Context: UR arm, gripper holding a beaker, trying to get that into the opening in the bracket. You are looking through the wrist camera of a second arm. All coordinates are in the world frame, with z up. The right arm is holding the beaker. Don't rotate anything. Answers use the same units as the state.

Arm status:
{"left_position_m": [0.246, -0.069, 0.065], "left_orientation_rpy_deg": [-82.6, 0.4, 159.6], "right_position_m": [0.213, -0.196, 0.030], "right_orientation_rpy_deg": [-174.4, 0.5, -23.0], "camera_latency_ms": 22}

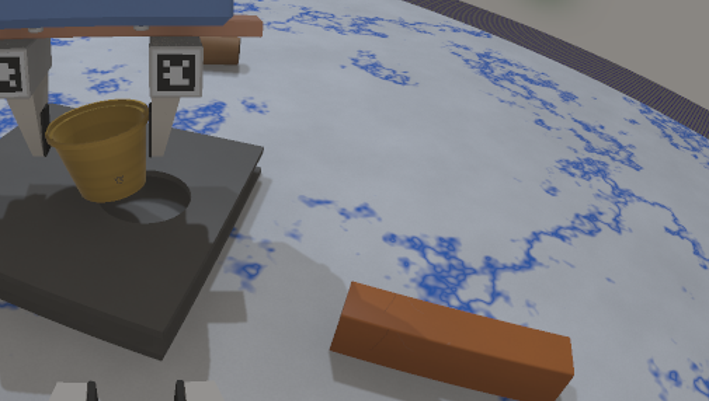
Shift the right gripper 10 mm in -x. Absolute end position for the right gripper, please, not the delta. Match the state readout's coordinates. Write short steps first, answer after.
Now at [0.213, -0.196, 0.030]
Move by [-0.010, 0.000, 0.000]
x: 0.213 - 0.010 = 0.203
y: -0.196 + 0.000 = -0.196
z: 0.030 + 0.000 = 0.030
=> [0.203, -0.196, 0.030]
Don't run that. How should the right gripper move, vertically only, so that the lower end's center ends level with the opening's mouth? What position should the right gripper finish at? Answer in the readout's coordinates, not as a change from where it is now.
[0.213, -0.196, 0.027]
